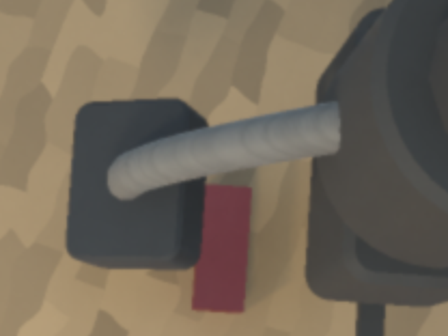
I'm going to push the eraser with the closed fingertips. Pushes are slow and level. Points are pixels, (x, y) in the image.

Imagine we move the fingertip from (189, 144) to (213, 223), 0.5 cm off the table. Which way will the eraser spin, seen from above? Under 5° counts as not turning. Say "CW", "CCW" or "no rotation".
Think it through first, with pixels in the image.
In the image, it goes mostly down.
The center of mass is at (221, 249).
The push's line passes through the center of mass.
Pushing down, through the center of mass, slides it with almost no turn.
Answer: no rotation
